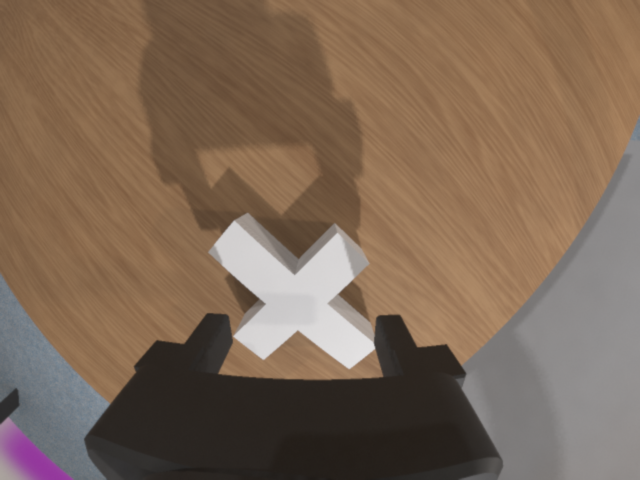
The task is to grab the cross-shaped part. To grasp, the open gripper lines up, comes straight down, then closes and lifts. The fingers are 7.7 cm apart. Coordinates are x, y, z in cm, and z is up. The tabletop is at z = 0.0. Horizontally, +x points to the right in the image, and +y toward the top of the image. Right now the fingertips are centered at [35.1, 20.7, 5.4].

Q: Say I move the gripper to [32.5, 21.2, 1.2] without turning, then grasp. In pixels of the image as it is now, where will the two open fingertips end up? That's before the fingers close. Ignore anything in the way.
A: [212, 287] and [324, 289]

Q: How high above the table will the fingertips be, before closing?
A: 1.2 cm

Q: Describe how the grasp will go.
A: A finger hits the cross-shaped part on the way in.

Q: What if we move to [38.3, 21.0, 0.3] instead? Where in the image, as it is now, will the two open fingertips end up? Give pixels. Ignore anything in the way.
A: [297, 287] and [406, 286]

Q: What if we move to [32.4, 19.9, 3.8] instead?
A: [200, 323] and [323, 328]

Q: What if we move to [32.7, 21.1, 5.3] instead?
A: [192, 317] and [329, 322]

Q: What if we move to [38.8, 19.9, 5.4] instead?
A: [299, 342] and [435, 336]
